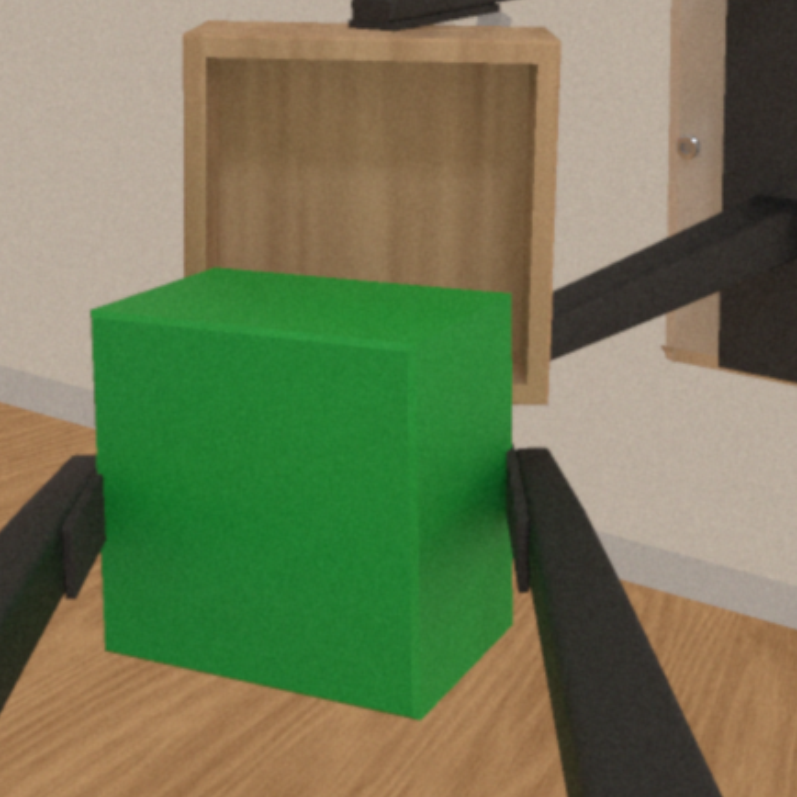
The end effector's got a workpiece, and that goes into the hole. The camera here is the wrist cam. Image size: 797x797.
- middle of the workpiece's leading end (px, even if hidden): (361, 439)
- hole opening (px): (369, 223)
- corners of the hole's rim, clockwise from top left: (205, 57), (537, 63), (527, 384), (205, 377)
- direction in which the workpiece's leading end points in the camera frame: [0.43, -0.13, 0.89]

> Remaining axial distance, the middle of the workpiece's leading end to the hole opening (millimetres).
Can't tell exactly from nearly end-on: probably 0 to 17 mm. A look from the side would settle it.
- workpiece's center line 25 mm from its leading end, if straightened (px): (353, 523)
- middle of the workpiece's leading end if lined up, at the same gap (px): (366, 239)
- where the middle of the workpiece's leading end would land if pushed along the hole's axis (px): (364, 414)

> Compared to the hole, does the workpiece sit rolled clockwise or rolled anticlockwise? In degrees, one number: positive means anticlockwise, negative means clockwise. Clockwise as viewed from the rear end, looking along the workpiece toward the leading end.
2

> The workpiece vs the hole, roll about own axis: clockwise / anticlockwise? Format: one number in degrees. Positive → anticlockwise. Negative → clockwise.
2

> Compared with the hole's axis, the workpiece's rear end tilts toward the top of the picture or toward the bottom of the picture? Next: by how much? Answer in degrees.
up, 1°

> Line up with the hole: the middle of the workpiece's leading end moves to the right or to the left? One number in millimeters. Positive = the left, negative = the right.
-0.6

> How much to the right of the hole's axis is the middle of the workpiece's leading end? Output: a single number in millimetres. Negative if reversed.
-0.6

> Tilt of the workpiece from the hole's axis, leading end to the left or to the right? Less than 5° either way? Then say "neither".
right

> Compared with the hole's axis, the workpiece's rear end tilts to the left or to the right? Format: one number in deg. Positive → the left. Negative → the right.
25

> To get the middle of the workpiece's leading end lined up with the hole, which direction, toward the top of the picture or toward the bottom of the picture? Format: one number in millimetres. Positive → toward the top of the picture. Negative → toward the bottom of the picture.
23.4

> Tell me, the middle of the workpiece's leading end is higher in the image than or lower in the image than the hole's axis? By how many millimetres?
lower, 23.4 mm
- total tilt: 25°
